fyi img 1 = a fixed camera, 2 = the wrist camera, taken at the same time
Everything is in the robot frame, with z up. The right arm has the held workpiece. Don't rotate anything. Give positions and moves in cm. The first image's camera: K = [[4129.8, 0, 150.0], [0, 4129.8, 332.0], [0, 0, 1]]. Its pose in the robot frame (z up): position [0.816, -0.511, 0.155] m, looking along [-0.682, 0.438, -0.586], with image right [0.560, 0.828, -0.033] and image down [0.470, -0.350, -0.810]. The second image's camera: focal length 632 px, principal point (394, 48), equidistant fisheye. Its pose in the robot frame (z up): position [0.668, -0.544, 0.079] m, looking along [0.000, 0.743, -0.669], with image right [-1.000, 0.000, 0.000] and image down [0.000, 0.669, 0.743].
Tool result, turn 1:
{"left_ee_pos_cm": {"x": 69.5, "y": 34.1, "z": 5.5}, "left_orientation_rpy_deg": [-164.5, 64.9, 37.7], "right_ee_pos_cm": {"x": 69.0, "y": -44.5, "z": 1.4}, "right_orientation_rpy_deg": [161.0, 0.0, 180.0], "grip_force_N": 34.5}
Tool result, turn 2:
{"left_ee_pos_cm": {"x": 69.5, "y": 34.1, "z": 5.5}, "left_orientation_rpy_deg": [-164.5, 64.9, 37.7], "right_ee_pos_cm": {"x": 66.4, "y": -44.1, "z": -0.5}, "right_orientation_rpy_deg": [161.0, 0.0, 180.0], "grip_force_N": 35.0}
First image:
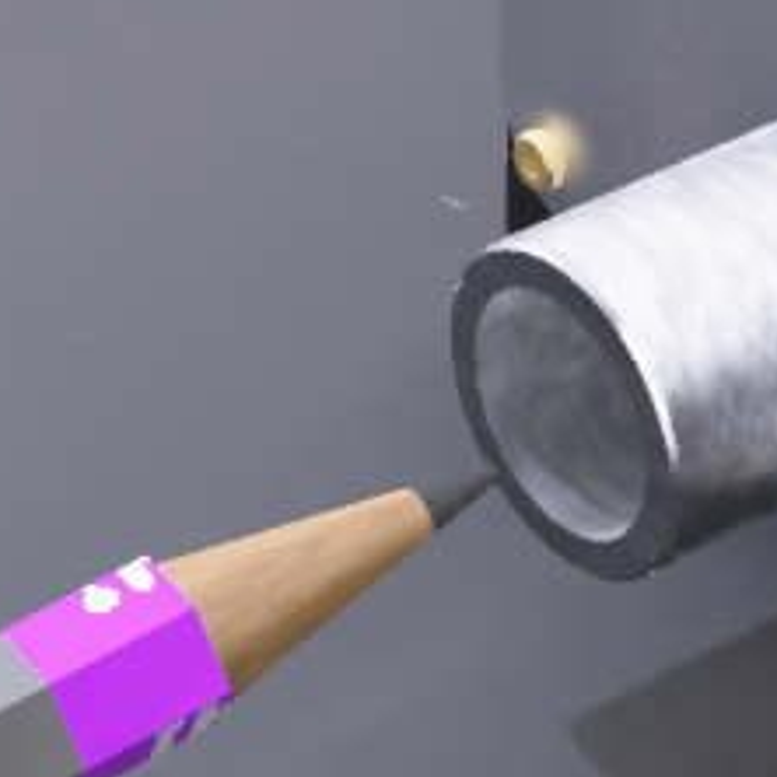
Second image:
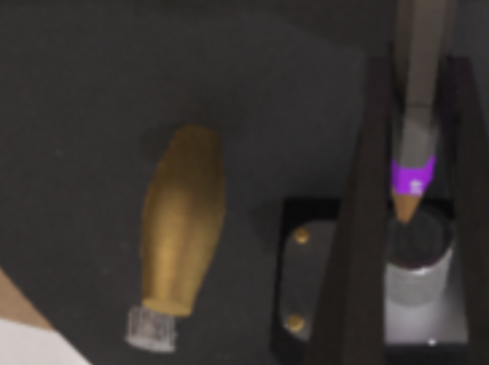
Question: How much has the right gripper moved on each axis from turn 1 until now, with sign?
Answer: {"x": -2.6, "y": 0.4, "z": -1.9}
